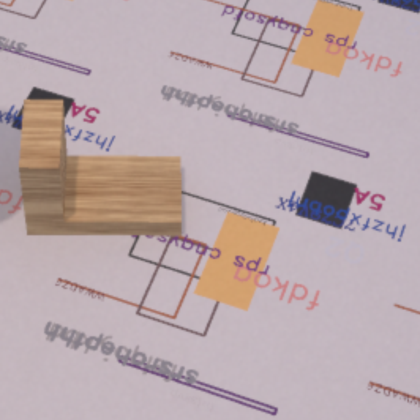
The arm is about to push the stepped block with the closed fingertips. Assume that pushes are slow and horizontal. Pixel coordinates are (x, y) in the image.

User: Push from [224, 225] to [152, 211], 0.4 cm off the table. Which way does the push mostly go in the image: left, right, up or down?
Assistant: left

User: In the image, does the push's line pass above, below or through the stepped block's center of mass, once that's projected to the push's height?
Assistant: Through it

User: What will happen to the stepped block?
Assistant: It slides along with almost no turn.
